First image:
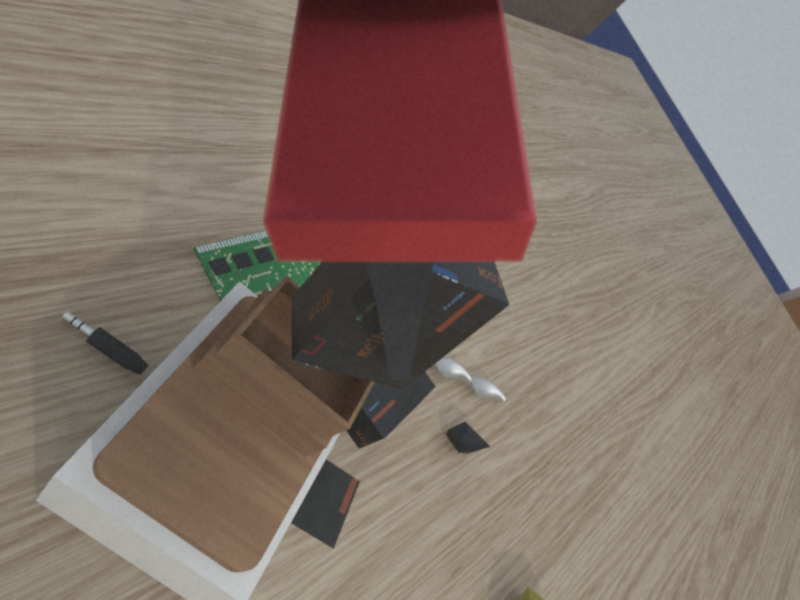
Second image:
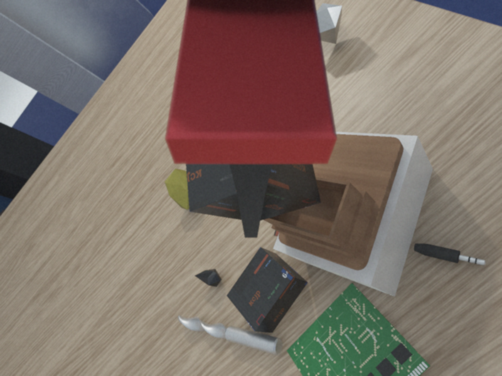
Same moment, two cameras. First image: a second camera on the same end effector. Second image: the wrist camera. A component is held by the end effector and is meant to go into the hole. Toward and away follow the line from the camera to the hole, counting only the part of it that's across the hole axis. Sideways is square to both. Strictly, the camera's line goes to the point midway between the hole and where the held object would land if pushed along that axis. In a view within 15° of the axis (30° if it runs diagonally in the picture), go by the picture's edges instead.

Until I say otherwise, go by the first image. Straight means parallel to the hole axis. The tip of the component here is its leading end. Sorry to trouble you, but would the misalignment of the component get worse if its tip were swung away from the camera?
No
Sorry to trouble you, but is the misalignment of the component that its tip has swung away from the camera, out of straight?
No
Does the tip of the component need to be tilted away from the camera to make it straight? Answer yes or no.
yes
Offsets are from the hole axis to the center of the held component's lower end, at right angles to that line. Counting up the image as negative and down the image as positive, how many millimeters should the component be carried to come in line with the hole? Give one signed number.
-5 mm
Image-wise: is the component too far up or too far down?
Too far down
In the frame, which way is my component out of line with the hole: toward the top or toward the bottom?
bottom
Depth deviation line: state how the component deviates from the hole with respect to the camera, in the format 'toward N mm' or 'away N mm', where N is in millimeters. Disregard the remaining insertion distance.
away 2 mm
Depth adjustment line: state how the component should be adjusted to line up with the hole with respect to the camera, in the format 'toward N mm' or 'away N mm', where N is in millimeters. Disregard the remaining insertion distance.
toward 2 mm
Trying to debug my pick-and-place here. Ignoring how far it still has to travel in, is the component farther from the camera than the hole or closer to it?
Farther
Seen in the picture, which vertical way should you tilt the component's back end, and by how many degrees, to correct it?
Down, 7.2°
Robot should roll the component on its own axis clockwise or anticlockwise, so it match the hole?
clockwise
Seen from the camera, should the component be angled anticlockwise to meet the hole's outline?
No
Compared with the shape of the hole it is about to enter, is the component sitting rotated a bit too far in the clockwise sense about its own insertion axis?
No
